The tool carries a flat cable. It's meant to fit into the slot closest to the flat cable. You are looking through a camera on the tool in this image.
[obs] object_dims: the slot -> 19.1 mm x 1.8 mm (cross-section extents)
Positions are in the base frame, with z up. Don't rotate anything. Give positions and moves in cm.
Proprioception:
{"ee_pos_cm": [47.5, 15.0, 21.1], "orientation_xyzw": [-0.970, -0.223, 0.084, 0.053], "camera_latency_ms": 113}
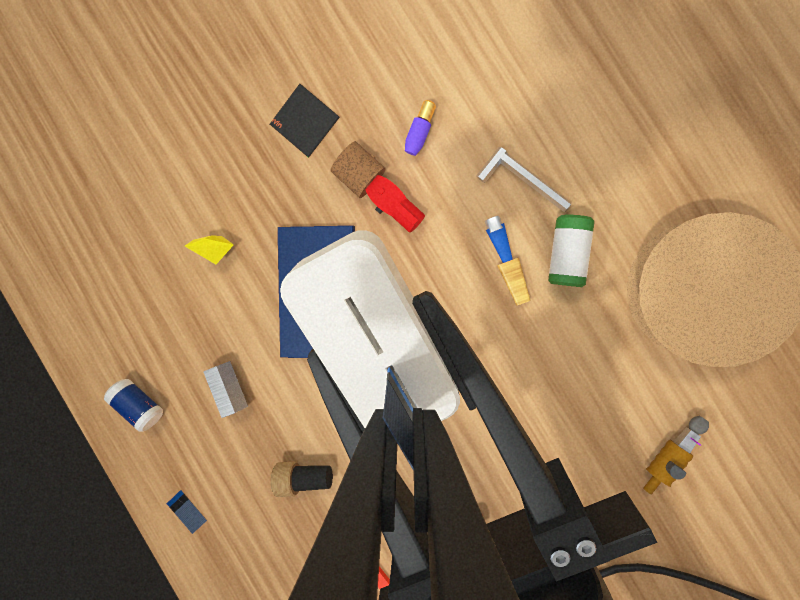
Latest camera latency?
113 ms
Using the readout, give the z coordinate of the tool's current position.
21.1 cm
